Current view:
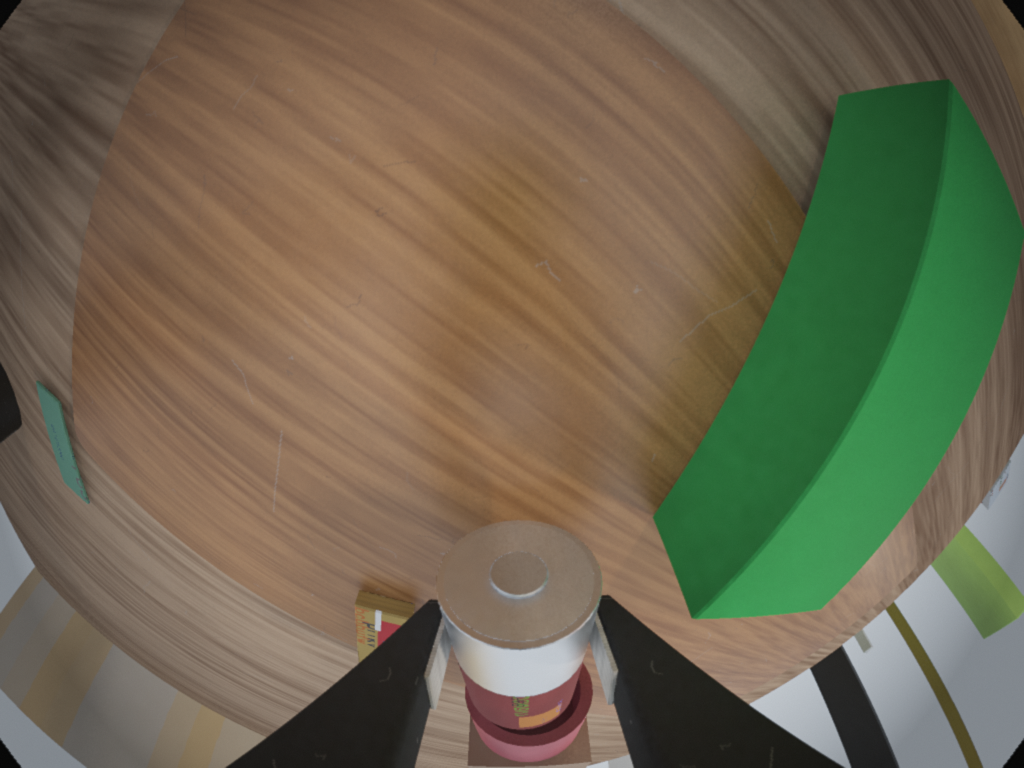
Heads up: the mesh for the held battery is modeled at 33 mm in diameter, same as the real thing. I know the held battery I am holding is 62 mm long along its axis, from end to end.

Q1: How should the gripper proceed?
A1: Shift the held battery 2 mm right. Then slide it straight in.
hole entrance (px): (528, 689)
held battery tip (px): (521, 683)
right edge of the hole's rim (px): (580, 687)
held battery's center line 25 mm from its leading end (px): (520, 652)
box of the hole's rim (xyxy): [477, 647, 580, 735]
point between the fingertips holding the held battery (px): (519, 614)
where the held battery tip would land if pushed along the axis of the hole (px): (521, 689)
